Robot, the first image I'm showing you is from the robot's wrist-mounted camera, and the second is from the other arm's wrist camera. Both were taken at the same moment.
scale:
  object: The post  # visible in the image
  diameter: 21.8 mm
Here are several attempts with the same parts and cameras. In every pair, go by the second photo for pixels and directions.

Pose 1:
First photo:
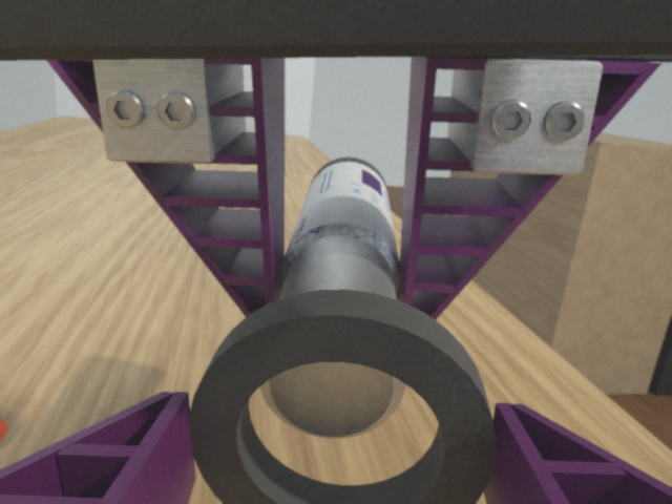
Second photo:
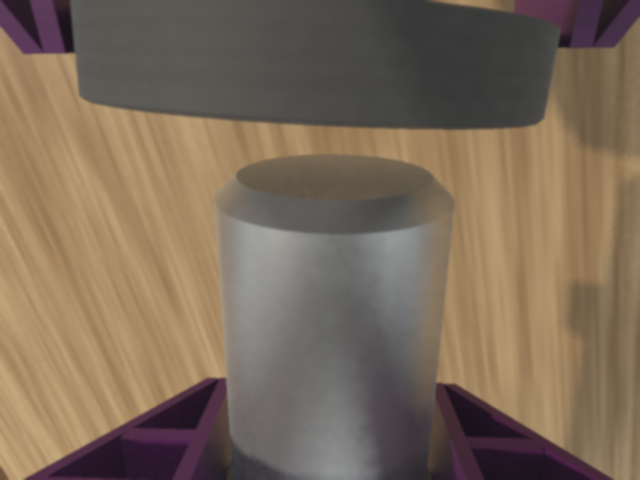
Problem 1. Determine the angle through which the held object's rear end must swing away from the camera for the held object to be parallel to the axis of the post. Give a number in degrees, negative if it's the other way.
-3
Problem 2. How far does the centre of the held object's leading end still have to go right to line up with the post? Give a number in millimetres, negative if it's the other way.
1.9
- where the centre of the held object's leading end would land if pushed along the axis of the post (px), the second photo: (313, 172)
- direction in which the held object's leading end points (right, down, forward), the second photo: [-0.05, 0.95, 0.31]

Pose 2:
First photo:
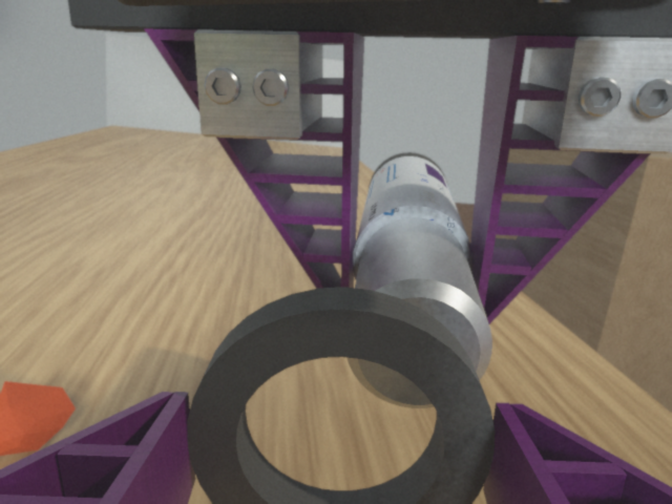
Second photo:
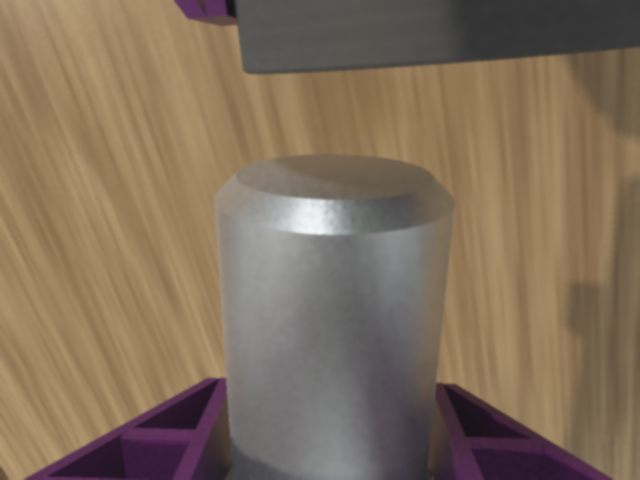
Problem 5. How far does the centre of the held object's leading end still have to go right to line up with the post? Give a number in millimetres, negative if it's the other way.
-9.6
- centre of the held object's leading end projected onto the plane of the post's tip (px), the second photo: (436, 164)
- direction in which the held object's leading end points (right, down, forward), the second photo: [0.08, 0.94, 0.34]

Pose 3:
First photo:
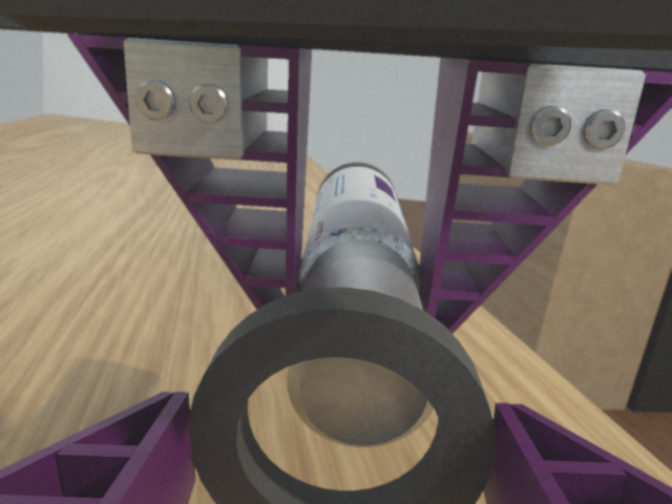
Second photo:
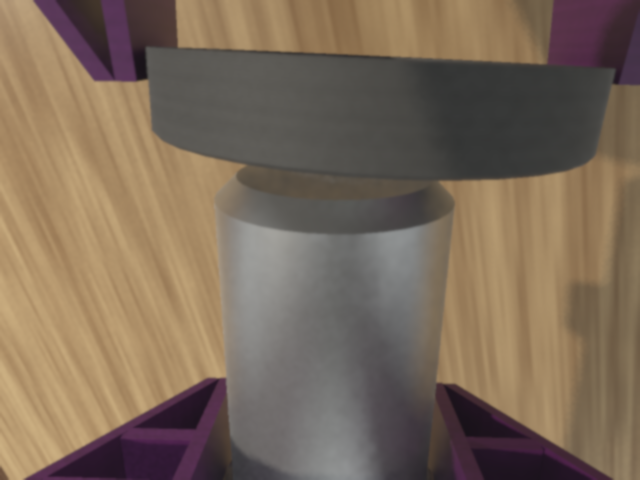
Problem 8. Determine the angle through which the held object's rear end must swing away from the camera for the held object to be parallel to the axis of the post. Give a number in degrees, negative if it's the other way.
0
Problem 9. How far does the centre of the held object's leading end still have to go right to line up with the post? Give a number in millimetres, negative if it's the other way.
-2.9
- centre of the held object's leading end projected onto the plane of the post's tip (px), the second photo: (365, 170)
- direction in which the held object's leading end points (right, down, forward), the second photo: [-0.04, 0.94, 0.35]
